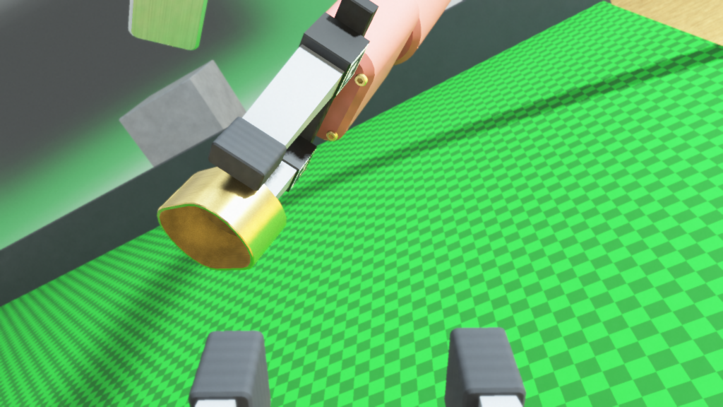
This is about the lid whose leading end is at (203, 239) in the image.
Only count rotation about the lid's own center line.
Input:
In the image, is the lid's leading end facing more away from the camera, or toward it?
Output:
toward
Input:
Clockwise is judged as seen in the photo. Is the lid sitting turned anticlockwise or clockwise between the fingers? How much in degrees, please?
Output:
32° clockwise
